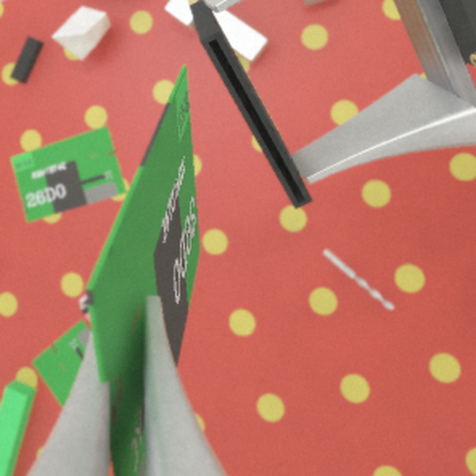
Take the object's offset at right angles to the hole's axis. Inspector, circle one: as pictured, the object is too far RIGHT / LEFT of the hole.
Left
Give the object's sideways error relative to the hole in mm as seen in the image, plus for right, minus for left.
-19.7 mm
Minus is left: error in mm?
-19.7 mm
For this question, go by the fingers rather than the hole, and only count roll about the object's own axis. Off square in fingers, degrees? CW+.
-6°
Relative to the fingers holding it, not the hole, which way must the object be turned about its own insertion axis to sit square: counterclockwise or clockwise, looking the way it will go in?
Clockwise
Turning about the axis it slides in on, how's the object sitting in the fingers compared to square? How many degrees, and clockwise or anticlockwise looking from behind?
6 degrees anticlockwise
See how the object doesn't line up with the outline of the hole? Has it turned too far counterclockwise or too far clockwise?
clockwise
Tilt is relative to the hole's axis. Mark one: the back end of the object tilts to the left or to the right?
left
